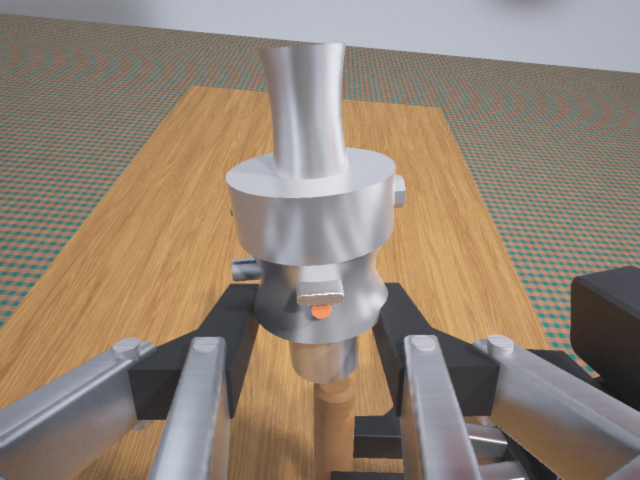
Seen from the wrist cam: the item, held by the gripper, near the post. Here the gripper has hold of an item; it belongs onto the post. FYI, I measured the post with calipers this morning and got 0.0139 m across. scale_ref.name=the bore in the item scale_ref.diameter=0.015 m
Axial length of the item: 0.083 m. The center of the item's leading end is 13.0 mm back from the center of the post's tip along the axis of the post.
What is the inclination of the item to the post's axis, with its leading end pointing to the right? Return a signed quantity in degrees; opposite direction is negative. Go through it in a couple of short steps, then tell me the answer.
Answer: Leading end at (324, 356)
50 mm back along its center line: (313, 203)
If it were straight, that would be at (326, 194)
The difference has a component of 11.6 px to the left
At about 4.04 px/mm, that's 11.6 / 4.04 = 2.9 mm
Its rear end leans asin(2.9 / 50) = 3° that way, so its leading end points to the right
=> 3
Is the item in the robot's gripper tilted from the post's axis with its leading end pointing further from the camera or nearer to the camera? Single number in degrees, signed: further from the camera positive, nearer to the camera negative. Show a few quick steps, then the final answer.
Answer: If it were straight, the item would be seen about 52° from end-on
It's seen about 44° from end-on
Its rear end leans 52 - 44 = 8° nearer to the camera, so its leading end points further from the camera
=> 8
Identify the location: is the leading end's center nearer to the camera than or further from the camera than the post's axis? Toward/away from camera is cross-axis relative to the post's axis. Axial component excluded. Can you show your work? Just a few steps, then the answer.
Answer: Leading end at (324, 356), post at (334, 382)
Gap along the axis ≈ 13.0 mm
Pushed straight on, it lands at (324, 390)
Its miss has a component of 8.8 px nearer to the camera
Scale that way ≈ 2.26 px/mm
Offset = 8.8 / 2.26 = 3.9 mm
=> nearer
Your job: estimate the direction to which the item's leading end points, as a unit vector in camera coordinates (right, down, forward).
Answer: [0.06, 0.88, 0.47]
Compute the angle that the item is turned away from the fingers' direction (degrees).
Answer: 80°
